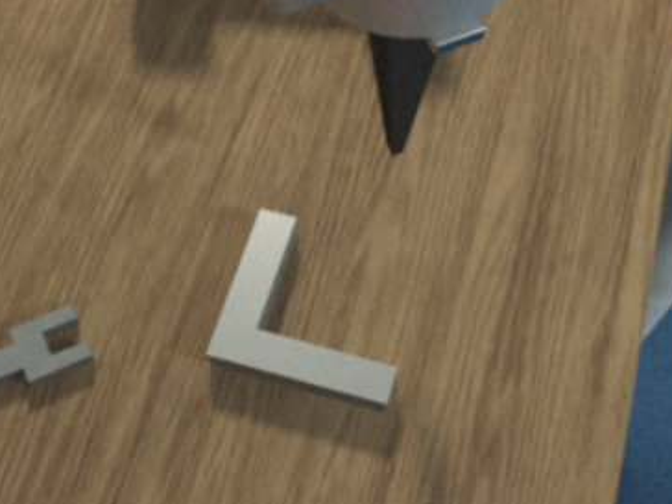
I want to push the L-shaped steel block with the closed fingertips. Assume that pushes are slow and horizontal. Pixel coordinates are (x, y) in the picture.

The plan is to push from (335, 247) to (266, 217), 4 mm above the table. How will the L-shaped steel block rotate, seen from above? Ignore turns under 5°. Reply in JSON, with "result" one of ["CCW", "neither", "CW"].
{"result": "CCW"}
